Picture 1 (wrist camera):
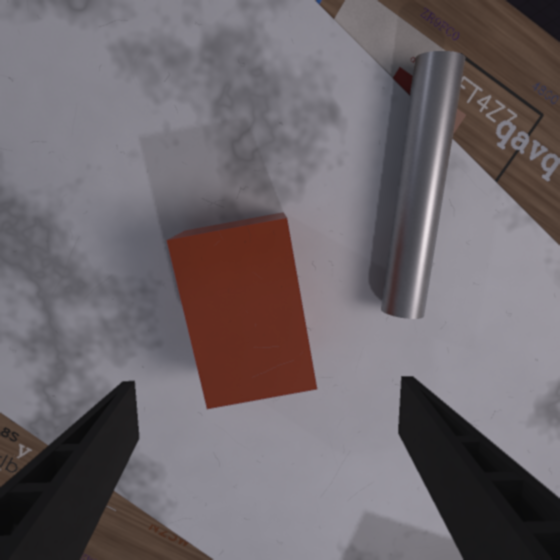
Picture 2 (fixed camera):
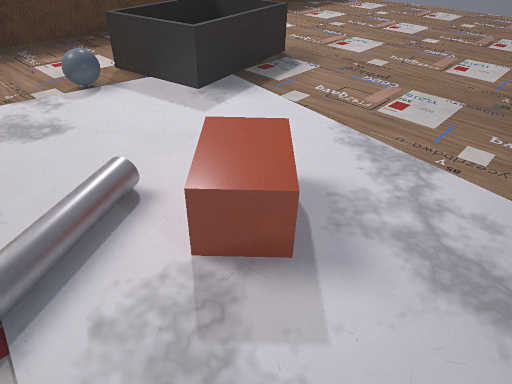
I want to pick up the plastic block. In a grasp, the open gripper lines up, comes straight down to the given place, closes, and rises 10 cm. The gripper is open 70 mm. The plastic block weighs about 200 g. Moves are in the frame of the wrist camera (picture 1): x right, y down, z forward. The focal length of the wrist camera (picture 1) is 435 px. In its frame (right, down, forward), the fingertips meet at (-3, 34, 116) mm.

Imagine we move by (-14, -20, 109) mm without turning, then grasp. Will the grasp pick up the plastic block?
Yes

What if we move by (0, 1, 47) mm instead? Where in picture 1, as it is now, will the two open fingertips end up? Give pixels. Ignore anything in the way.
(178, 374) and (365, 371)

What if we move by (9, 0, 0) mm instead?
(169, 409) and (430, 404)

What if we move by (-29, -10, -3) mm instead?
(22, 373) and (293, 369)

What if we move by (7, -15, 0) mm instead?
(163, 353) and (425, 349)

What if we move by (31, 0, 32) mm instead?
(259, 381) and (462, 377)

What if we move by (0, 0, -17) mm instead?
(112, 432) and (419, 426)

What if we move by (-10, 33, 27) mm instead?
(135, 484) and (347, 479)
